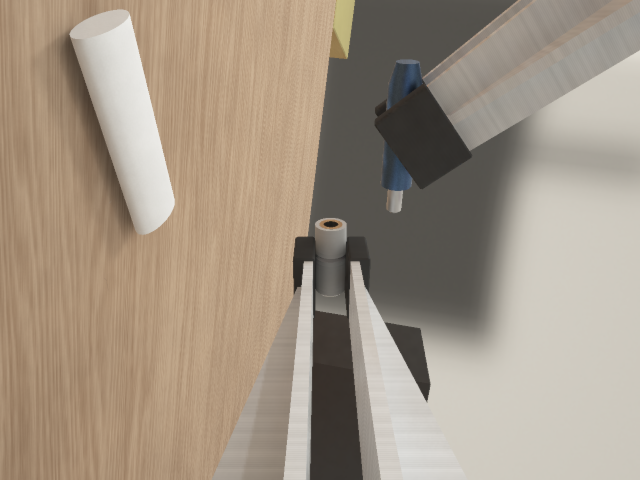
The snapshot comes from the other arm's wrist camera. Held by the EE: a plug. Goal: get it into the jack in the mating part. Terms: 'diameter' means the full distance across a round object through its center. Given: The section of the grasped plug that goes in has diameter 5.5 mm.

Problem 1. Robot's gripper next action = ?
Swing the plug's back end 6° away from the viewer, pivoting on its tip. Shift the plug 23.5 mm to the left and 1.1 mm away from the viewer. Then slide it straight in.
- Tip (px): (393, 210)
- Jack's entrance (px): (330, 224)
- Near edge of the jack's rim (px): (330, 227)
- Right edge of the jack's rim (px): (338, 224)
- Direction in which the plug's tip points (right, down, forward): [0.00, 0.84, 0.54]
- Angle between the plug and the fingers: 52°
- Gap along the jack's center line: 7.1 mm
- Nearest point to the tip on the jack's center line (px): (331, 207)
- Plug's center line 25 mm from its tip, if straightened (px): (398, 144)
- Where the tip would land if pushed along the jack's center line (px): (392, 227)
